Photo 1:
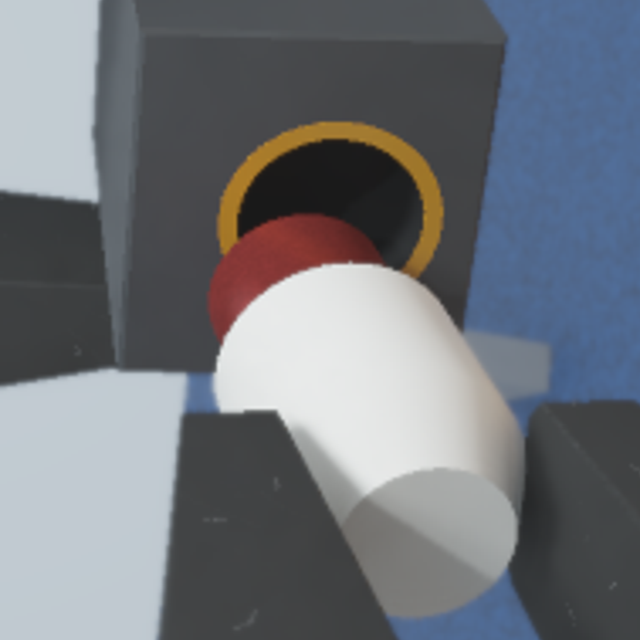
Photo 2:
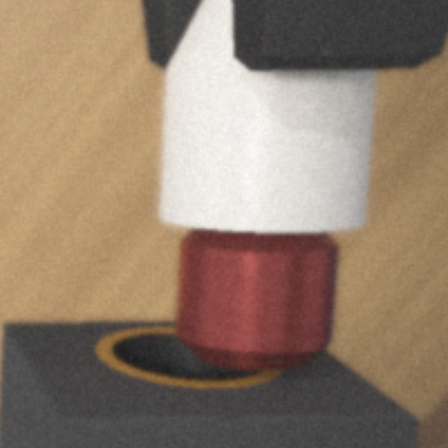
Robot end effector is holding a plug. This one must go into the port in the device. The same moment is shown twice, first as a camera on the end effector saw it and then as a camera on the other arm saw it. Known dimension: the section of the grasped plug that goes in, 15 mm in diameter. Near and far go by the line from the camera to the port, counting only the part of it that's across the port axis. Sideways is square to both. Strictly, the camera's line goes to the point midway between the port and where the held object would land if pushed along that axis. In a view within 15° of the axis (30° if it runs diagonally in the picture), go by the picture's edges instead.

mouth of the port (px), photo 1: (329,222)
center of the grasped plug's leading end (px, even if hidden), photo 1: (290,281)
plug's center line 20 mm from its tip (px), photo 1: (358,413)
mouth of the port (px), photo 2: (188,355)
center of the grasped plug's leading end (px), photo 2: (250,358)
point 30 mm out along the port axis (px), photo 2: (217,60)
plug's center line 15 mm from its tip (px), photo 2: (260,209)
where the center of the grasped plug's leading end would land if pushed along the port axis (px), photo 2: (249,364)
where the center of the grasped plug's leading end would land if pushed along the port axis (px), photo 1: (288,276)
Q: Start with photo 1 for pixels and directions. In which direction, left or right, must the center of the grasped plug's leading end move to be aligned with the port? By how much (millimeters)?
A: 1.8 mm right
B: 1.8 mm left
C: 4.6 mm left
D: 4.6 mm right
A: D
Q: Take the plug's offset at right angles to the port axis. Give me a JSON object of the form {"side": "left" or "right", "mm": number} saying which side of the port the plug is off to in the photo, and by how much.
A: {"side": "left", "mm": 4.6}
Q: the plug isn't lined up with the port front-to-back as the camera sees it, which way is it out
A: back, away from the camera
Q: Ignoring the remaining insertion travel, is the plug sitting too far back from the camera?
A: Yes.
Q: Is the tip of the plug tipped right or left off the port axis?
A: left
